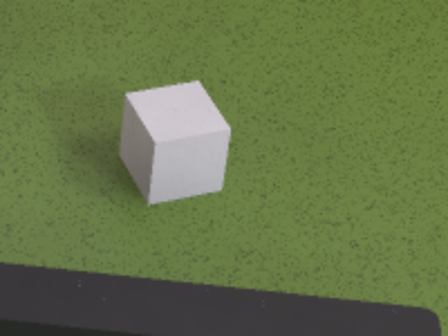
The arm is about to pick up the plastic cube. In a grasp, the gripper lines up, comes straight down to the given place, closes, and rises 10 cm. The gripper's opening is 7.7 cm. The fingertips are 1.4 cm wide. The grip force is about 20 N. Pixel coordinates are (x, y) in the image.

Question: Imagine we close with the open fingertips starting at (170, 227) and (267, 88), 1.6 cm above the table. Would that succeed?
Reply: No.
